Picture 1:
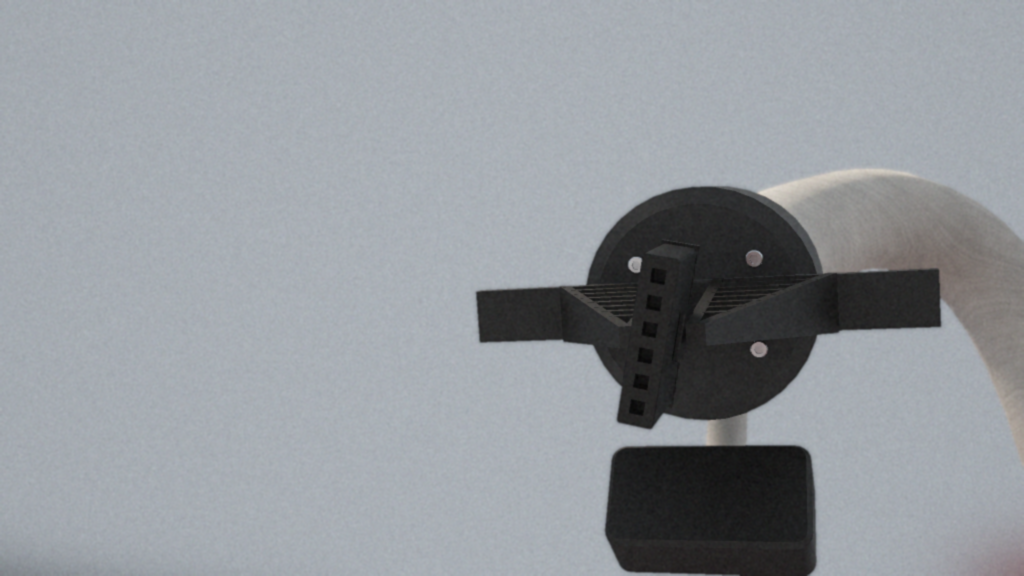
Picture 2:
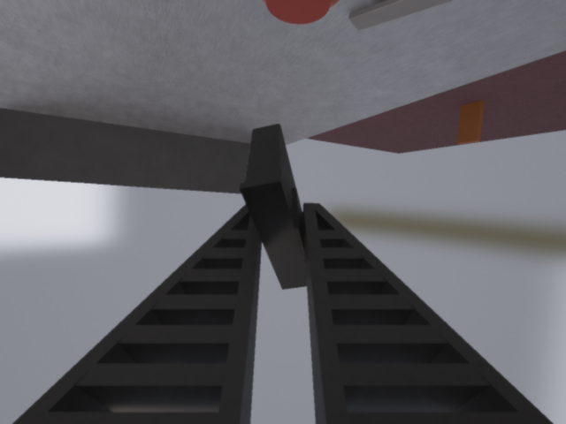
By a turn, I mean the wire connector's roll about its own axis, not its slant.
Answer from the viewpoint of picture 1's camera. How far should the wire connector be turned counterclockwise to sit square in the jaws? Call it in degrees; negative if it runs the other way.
+13

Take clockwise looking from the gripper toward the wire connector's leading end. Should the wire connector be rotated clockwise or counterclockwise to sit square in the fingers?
Clockwise
